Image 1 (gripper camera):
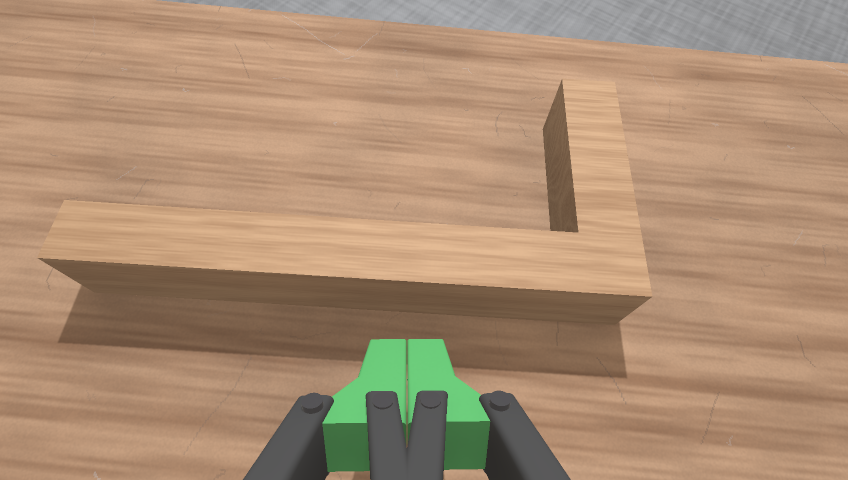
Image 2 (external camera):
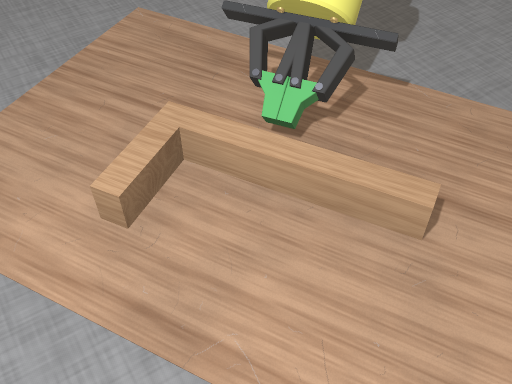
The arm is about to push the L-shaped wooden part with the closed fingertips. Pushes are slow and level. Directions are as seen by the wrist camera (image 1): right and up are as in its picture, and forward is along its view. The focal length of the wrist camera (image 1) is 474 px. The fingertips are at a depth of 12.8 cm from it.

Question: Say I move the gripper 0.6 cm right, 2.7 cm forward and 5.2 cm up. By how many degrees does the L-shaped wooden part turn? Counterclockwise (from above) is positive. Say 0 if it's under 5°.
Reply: 0

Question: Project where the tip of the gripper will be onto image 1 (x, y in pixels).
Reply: (427, 181)

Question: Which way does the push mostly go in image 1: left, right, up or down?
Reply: up

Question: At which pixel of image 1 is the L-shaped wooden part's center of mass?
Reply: (421, 239)

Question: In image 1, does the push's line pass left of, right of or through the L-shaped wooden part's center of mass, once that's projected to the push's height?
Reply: Through it
